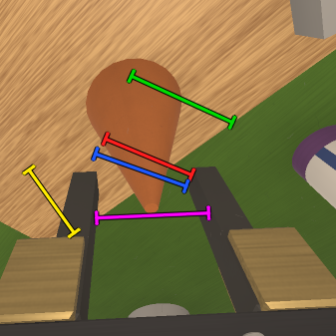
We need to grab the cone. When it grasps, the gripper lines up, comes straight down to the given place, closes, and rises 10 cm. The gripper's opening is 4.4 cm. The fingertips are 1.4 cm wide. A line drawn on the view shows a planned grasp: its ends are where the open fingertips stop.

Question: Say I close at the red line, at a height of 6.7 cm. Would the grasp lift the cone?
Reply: Yes.
